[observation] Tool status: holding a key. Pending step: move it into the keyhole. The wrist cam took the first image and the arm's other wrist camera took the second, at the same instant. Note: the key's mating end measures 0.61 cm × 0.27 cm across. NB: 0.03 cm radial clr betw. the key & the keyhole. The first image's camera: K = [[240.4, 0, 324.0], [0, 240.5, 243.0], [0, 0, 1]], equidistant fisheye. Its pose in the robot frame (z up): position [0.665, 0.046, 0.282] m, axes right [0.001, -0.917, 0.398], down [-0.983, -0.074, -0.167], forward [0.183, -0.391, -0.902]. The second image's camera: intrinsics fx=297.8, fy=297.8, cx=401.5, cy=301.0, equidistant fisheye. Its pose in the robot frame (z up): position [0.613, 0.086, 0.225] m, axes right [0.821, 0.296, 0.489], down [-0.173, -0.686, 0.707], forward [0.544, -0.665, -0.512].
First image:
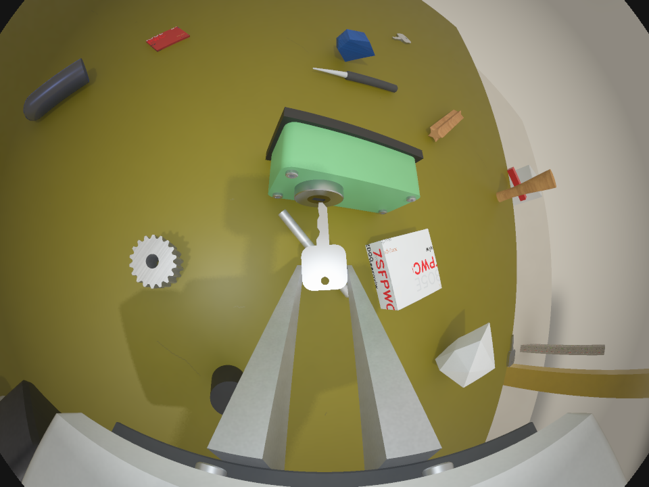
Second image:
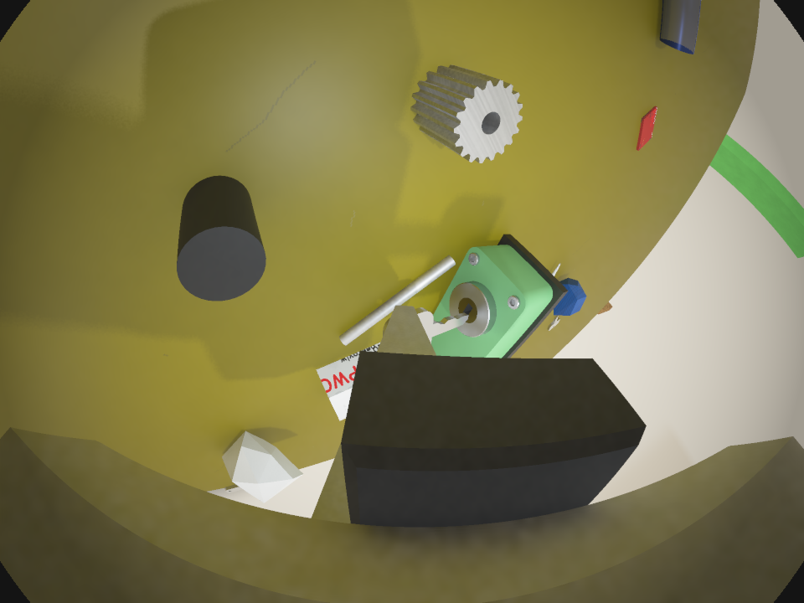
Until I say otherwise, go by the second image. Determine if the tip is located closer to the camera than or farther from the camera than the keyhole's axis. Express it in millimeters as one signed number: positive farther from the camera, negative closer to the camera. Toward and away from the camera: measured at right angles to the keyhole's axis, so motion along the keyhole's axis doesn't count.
-1.3
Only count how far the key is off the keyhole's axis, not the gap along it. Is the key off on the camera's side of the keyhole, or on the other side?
the camera's side
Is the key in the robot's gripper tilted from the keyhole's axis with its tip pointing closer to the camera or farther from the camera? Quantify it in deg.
closer, 1°
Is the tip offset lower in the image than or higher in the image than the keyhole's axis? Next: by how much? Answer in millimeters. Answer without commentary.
lower, 2.1 mm
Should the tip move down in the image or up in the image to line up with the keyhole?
up
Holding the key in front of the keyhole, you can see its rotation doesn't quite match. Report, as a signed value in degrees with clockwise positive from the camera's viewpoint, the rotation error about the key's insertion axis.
-23 degrees
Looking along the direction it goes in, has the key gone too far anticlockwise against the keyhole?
Yes
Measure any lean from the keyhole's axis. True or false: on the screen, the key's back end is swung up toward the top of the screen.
False
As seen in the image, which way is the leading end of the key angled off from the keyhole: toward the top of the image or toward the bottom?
top
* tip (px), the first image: [320, 203]
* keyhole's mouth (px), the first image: [318, 199]
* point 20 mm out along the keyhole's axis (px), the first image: [318, 237]
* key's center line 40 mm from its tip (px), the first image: [325, 283]
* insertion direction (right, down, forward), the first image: [0.00, -0.98, 0.18]
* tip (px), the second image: [466, 315]
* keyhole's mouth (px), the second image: [467, 310]
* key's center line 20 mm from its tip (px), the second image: [432, 328]
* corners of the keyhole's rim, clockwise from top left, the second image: [468, 303], [472, 308], [466, 317], [462, 312]
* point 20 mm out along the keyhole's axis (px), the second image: [434, 319]
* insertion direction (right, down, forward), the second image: [0.82, -0.17, 0.54]
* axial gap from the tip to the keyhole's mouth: 3.1 mm
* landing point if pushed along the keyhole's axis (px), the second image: [470, 314]
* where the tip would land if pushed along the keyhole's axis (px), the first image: [320, 197]
